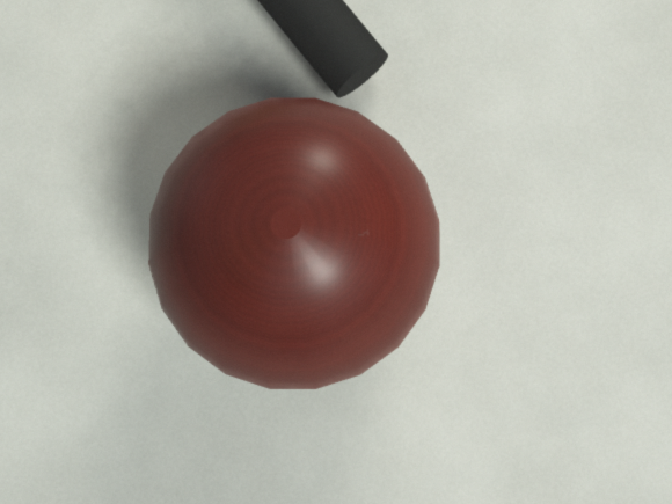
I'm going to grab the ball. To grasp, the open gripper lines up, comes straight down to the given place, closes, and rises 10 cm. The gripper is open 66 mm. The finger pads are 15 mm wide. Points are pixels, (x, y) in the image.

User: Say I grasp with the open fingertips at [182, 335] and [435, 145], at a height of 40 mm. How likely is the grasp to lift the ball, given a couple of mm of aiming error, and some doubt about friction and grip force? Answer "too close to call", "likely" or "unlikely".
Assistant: too close to call
